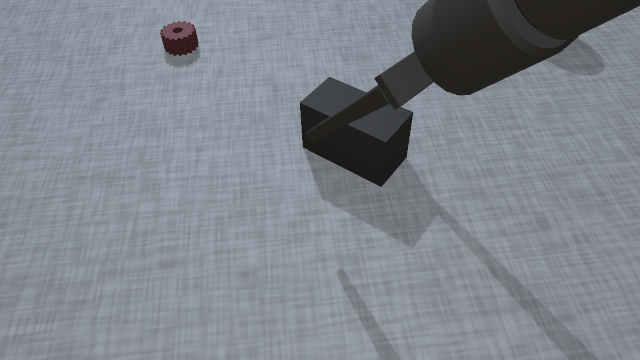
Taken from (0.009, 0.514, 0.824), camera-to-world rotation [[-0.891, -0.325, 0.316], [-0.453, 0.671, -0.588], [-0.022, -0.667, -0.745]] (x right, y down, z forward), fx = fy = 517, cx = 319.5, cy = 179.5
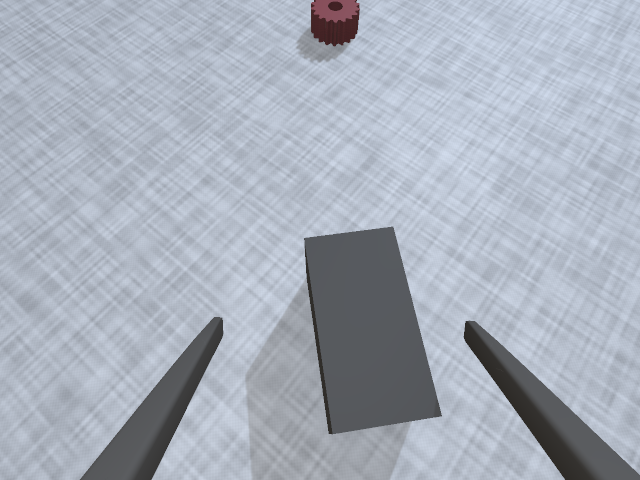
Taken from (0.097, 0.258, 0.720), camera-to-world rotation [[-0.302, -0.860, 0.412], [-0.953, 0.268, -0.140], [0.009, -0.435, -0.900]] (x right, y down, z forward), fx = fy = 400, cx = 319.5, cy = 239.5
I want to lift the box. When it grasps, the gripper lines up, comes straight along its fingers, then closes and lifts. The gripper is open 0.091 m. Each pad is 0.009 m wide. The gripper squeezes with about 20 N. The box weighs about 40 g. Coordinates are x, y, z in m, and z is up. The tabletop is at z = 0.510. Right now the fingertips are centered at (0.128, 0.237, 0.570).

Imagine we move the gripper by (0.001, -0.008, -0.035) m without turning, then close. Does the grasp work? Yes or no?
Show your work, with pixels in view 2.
Open fingertips: (254, 337) and (453, 340)
Their height above the table: 0.026 m
Way in: clear.
The fingers overlap it by 0.036 m from their tips.
Width at the pads: 0.042 m
Once gripped, the pads press on it head-on.
Weight: about 40 g
Center of mass: (360, 332)
The pads can hold that.
Answer: Yes

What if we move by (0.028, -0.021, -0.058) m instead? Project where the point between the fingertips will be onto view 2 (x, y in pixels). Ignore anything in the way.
(356, 292)

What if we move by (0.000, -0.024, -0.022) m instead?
(392, 323)

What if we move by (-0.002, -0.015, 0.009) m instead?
(386, 315)

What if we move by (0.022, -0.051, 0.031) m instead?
(466, 201)

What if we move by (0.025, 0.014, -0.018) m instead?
(292, 292)

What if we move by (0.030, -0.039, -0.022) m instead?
(397, 254)

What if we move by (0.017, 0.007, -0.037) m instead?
(313, 316)
